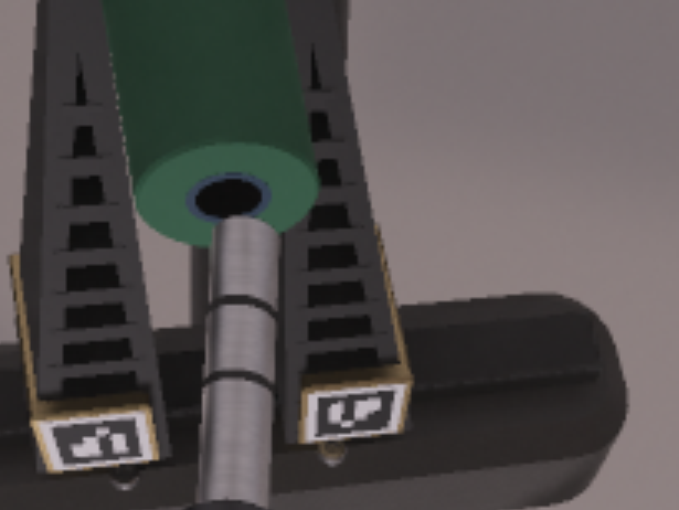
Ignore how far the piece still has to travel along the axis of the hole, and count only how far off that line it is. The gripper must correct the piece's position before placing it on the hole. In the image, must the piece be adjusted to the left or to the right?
To the left

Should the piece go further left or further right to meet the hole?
left

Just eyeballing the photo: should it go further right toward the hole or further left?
It should go further left.

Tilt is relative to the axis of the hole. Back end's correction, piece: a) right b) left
a

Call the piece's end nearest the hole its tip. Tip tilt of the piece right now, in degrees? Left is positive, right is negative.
-11°

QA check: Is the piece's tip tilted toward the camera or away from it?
The tip is tilted 5° away from the camera.

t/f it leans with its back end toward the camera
true

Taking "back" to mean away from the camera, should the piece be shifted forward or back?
back

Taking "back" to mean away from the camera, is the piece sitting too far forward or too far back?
too far forward

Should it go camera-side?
No.
